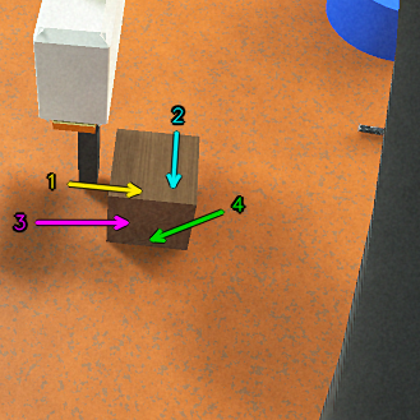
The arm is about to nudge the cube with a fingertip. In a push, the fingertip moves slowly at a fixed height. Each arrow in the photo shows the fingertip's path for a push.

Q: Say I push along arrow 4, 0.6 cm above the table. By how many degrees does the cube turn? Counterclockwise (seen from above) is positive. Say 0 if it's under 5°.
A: -36

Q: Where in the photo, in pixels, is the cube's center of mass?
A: (152, 189)

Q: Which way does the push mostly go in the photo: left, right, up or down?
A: left

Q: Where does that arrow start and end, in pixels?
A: From (221, 212) to (152, 239)
